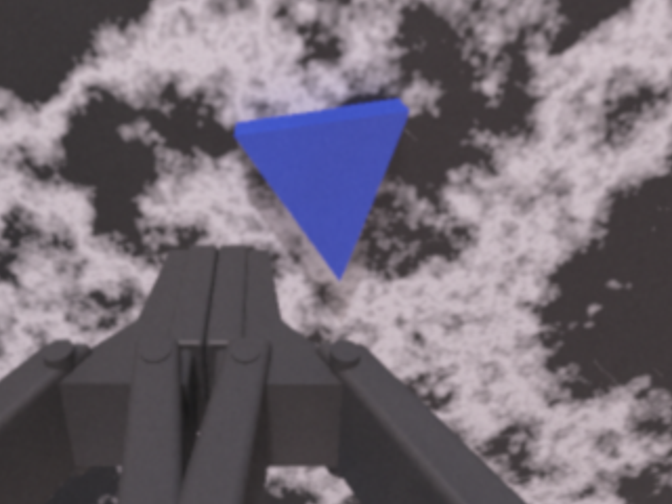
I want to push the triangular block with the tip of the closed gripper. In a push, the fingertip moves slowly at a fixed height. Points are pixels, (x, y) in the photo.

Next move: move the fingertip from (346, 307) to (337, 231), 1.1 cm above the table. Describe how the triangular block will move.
It slides along with almost no turn.
